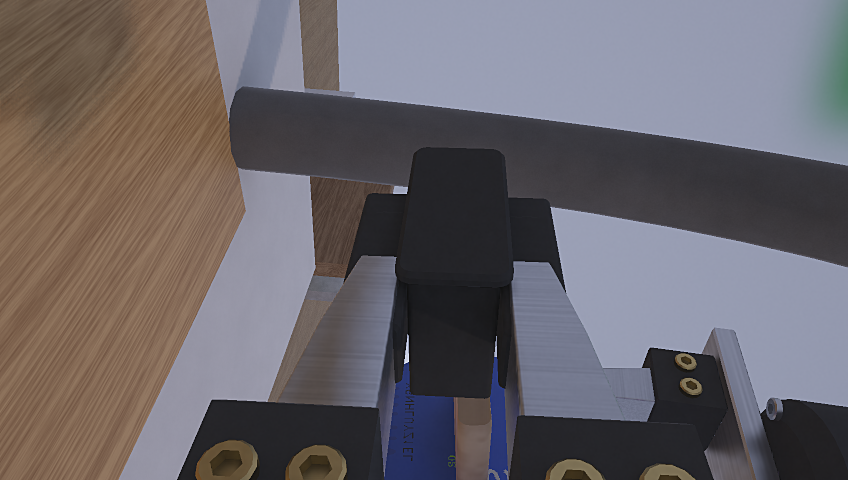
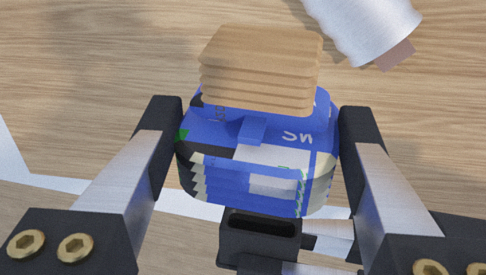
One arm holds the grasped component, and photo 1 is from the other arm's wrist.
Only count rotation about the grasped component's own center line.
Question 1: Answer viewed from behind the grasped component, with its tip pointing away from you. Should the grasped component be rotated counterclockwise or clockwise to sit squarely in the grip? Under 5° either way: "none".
counterclockwise
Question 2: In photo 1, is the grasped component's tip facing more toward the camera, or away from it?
toward
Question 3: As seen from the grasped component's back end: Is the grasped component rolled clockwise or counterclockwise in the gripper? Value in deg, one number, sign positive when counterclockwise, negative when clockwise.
-8.9
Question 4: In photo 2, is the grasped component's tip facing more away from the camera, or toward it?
away
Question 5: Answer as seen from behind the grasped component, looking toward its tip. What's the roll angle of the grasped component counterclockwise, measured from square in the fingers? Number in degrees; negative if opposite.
-8.9
